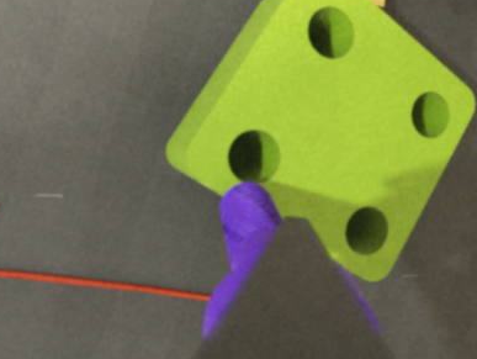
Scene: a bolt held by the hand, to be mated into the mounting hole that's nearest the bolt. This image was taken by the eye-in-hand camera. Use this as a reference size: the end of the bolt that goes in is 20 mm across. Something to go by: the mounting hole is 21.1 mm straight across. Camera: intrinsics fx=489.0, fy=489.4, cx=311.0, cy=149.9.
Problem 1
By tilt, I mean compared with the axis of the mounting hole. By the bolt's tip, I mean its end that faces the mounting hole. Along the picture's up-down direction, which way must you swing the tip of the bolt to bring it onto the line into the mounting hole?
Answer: Downward
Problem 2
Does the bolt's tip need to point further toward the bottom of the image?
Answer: Yes
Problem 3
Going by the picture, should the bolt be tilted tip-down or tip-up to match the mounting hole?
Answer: tip-down
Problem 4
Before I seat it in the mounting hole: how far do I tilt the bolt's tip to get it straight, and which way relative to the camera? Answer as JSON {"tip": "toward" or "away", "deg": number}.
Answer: {"tip": "toward", "deg": 3}
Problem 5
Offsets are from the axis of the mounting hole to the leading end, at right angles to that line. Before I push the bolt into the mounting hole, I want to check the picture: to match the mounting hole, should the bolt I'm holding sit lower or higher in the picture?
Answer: higher
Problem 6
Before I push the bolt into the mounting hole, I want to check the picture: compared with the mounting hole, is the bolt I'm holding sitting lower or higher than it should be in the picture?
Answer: lower
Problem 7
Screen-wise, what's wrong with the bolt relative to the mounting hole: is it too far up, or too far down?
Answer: It's too far down on the screen.
